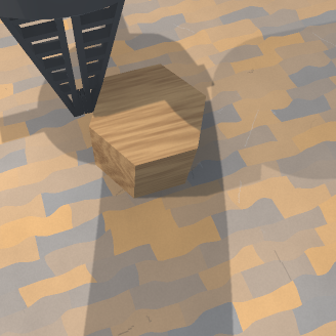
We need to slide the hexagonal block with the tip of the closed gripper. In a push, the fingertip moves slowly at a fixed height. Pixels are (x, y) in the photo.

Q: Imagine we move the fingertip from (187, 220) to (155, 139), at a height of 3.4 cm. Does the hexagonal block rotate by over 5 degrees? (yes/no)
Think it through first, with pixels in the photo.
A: In the photo, it goes mostly up.
The center of mass is at (146, 132). Projected to the push's height, it's at (148, 117).
The push's line passes through the center of mass.
Pushing up, through the center of mass, slides it with almost no turn.
Answer: no
